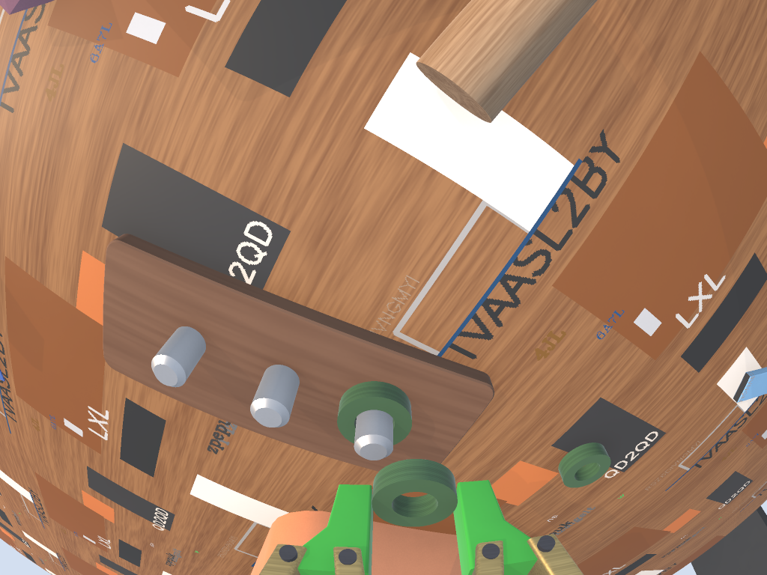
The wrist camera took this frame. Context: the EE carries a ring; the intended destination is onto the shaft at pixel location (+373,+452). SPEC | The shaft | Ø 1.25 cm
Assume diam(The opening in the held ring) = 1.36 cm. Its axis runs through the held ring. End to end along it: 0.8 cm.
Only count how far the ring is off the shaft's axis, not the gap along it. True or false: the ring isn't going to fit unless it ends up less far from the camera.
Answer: True
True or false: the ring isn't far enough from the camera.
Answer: False
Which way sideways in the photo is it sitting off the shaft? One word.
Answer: right
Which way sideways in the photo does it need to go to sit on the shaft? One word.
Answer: left
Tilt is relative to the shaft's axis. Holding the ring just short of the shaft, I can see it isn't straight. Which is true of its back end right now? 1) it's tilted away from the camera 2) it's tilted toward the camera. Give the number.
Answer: 2
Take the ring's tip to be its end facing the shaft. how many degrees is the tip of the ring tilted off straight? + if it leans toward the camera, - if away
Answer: -3°
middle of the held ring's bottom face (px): (414, 484)
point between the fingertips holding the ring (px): (414, 497)
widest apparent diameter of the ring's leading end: 82 px
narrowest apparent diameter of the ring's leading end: 48 px
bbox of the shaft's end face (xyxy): [360, 443, 387, 460]
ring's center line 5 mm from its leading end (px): (414, 496)
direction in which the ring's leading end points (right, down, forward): [0.04, -0.38, 0.92]
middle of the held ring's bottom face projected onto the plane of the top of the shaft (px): (413, 464)
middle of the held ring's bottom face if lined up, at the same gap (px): (372, 472)
